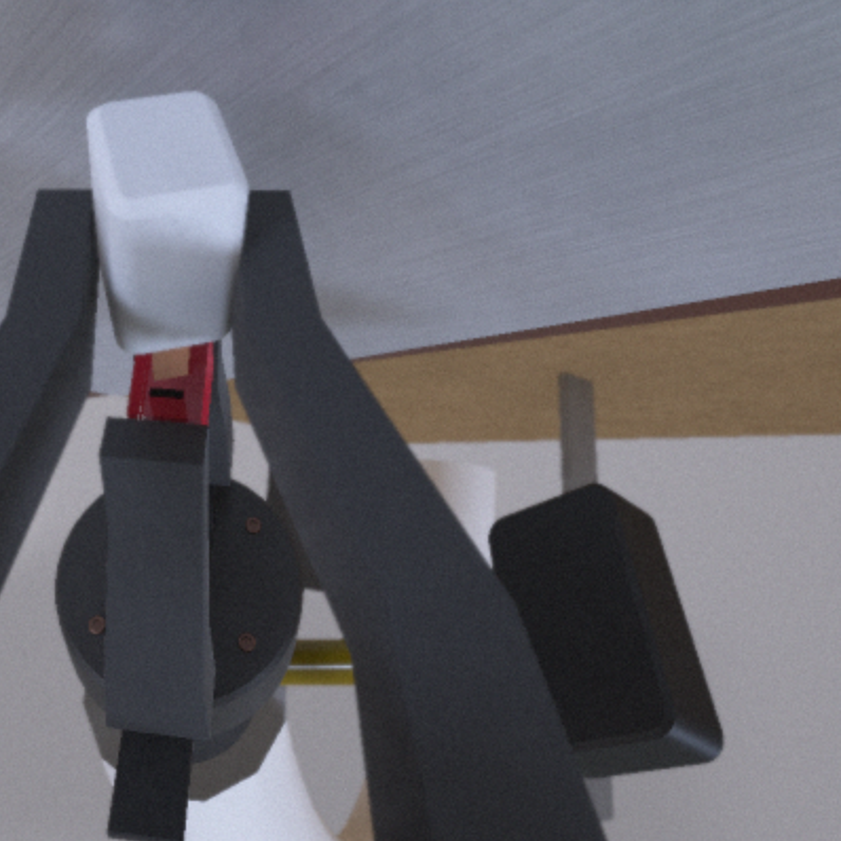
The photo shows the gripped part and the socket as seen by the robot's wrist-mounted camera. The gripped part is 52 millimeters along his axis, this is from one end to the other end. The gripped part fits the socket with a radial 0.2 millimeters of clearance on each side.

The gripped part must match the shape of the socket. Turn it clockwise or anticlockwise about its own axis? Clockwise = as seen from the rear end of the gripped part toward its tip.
clockwise
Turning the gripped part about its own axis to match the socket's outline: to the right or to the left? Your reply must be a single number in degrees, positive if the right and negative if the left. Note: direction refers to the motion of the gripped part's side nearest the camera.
-19.3
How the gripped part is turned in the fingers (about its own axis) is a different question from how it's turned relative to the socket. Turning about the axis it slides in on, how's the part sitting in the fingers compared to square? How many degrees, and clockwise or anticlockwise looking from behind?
12.4 degrees anticlockwise
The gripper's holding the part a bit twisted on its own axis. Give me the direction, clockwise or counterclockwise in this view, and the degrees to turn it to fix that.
Clockwise, 12.4°
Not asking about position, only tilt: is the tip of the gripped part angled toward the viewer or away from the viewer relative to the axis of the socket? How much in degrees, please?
toward, 6.1°
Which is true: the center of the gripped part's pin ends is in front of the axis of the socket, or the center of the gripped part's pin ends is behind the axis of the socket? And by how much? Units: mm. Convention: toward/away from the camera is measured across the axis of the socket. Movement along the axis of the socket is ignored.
in front, 0.6 mm
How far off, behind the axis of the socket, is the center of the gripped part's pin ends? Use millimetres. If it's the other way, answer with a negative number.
-0.6
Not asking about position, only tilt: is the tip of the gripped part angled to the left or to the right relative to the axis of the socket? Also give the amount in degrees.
left, 5.0°
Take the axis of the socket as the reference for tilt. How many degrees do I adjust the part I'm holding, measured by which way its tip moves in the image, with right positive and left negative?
5.0°
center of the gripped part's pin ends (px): (162, 347)
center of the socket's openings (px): (170, 363)
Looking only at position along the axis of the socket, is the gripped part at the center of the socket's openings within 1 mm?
no
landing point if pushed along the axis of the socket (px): (165, 366)
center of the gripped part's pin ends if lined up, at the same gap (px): (167, 344)
